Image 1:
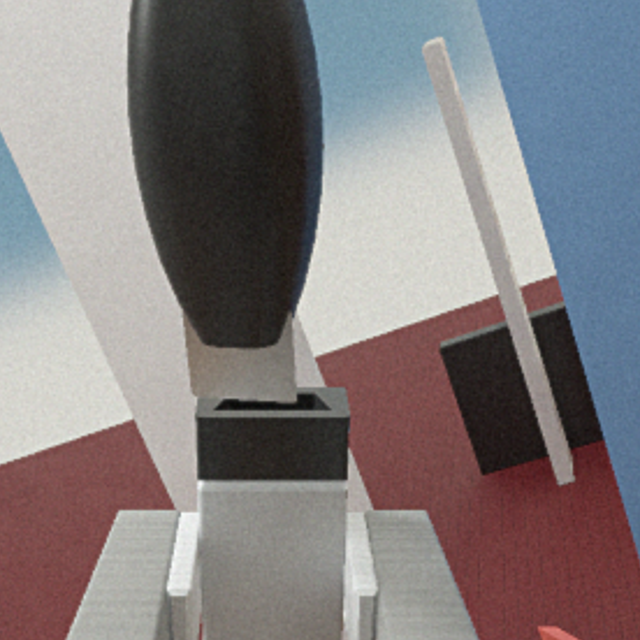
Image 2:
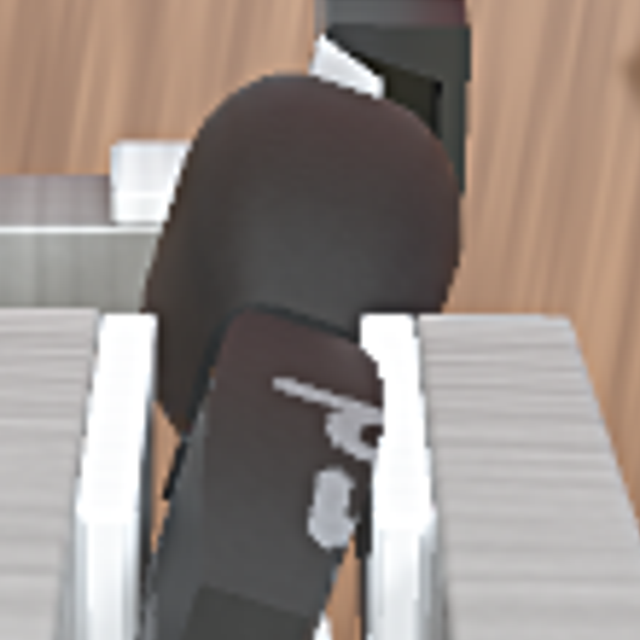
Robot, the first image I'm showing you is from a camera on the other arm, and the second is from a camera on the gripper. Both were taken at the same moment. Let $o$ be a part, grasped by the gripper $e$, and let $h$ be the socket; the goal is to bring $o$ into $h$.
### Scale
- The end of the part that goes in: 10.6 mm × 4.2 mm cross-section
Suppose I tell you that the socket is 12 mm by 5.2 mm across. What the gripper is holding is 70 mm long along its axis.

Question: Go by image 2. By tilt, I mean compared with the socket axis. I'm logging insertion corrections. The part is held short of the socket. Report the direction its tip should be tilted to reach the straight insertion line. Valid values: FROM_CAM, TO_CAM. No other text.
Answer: TO_CAM
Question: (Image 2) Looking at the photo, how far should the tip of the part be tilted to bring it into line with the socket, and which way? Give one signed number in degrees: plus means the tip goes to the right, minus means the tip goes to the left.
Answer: -3°
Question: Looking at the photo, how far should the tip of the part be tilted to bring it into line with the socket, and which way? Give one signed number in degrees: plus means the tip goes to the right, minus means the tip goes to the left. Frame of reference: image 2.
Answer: -3°
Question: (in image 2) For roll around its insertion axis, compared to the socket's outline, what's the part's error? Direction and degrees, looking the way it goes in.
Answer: Clockwise 16°
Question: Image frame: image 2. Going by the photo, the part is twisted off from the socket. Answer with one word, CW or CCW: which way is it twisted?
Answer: CW
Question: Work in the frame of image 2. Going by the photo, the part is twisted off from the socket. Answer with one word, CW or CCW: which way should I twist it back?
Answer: CCW
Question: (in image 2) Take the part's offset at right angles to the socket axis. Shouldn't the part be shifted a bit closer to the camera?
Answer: No
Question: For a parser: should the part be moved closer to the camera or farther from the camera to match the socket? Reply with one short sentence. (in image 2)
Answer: It should be moved farther from the camera.
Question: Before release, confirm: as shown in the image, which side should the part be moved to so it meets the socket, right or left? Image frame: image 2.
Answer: Right
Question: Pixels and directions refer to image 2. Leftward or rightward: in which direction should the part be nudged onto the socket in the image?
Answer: Rightward
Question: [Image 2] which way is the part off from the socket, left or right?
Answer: left
